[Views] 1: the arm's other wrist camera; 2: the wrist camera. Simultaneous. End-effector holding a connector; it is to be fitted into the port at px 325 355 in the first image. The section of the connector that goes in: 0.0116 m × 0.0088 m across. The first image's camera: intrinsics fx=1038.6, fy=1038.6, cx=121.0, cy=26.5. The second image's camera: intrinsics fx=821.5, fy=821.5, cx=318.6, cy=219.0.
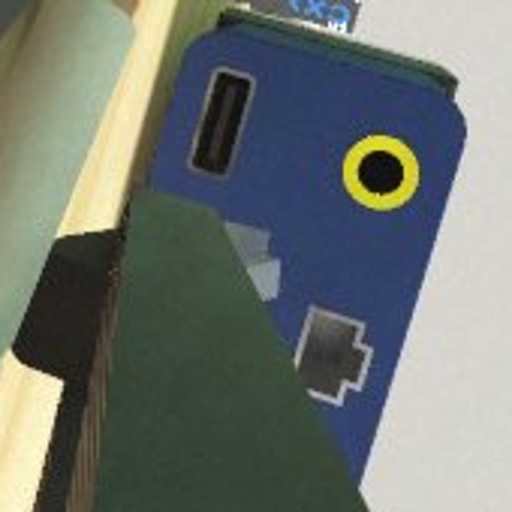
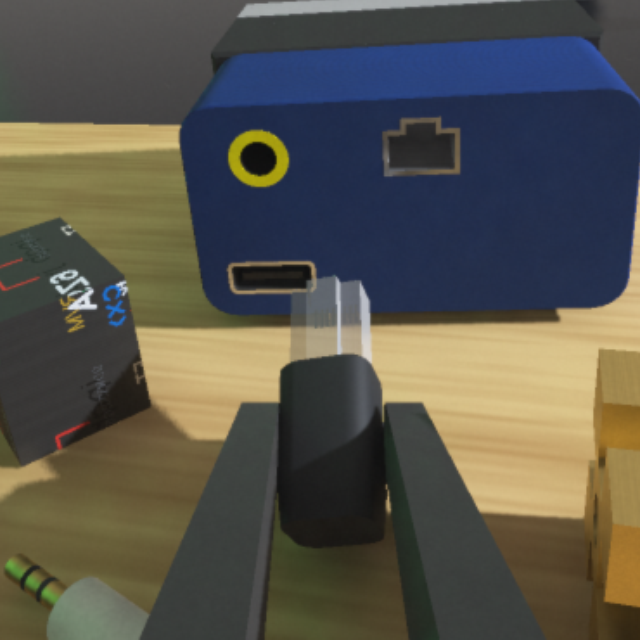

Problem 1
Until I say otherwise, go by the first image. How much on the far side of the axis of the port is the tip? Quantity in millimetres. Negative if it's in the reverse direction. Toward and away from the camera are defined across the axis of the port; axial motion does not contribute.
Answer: -17

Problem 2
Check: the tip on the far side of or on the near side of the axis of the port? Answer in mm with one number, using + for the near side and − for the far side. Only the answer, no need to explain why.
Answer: 17

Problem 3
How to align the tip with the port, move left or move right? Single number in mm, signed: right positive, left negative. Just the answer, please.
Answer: 14

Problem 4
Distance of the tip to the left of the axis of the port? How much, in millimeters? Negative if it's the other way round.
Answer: 14

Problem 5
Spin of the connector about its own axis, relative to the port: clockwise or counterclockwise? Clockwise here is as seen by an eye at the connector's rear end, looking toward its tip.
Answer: counterclockwise

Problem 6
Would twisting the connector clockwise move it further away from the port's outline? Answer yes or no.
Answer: No

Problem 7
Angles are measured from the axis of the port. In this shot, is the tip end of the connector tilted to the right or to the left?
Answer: It's tilted to the right.
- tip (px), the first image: (244, 268)
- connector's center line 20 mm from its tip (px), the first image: (157, 289)
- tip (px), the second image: (330, 294)
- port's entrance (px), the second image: (421, 152)
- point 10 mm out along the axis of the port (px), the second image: (422, 173)
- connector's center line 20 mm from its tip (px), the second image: (331, 406)
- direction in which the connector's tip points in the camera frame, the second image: [0.00, -0.79, 0.61]
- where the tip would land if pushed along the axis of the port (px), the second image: (339, 228)
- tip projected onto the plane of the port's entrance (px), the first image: (261, 229)

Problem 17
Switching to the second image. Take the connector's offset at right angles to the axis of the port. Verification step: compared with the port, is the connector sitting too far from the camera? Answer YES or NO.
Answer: YES

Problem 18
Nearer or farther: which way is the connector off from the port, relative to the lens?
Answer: Farther

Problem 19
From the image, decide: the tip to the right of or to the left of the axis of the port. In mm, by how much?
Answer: 15 mm left

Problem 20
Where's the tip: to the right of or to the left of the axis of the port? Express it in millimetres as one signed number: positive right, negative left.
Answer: -15

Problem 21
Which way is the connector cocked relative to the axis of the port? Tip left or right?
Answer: left

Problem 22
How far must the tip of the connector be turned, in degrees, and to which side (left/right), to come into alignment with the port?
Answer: 4 degrees, right
